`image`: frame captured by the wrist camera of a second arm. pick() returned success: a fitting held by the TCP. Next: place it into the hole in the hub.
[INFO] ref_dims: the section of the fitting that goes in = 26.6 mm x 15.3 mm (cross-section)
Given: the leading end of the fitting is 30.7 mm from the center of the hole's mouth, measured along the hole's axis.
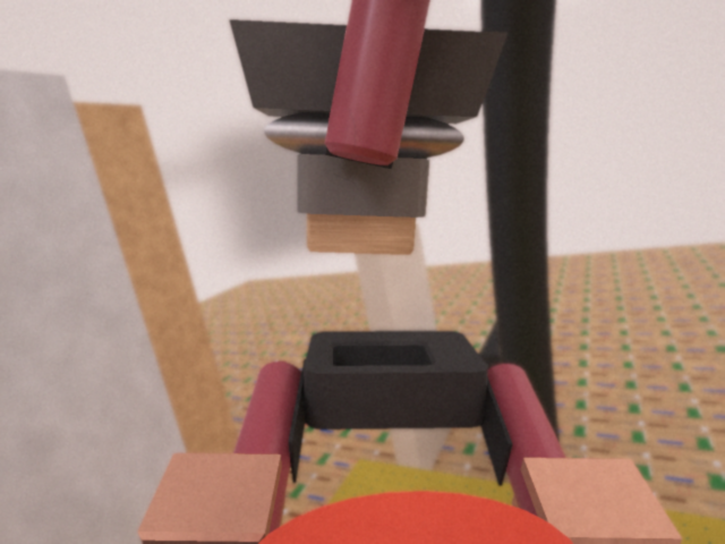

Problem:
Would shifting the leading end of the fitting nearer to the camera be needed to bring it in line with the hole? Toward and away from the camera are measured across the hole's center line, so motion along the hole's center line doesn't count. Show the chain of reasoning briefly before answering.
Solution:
Leading end at [359, 248], hole at [380, 352]
Gap along the axis ≈ 30.7 mm
Pushed straight in, it lands at [359, 358]
Its miss has a component of 6.5 px nearer to the camera
Scale that way ≈ 1.38 px/mm
Offset = 6.5 / 1.38 = 4.7 mm
So: no
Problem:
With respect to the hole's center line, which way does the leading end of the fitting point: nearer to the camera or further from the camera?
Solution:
further
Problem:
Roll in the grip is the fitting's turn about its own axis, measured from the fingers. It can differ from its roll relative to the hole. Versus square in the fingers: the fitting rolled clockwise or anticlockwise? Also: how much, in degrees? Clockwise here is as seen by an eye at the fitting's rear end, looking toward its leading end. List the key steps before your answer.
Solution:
Across its leading end, its midline runs from [311, 246] to [407, 249]
Square in the fingers, that would run from [311, 246] to [407, 249]
So it's rolled about 0°
So: 0°
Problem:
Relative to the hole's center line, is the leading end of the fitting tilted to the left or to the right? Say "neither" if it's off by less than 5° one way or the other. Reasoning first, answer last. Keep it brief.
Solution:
Leading end at [359, 248]
20 mm back along its center line: [362, 169]
If it were straight, that would be at [359, 169]
The difference has a component of 2.9 px to the right
At about 3.99 px/mm, that's 2.9 / 3.99 = 0.7 mm
Its rear end leans asin(0.7 / 20) = 2° that way, so its leading end points to the left
So: neither
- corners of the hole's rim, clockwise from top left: [333, 342], [423, 342], [433, 363], [331, 364]
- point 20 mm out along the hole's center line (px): [381, 284]
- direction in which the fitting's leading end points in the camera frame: [-0.04, 0.97, 0.25]
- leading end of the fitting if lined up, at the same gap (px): [381, 245]
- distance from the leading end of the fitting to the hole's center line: 7.5 mm
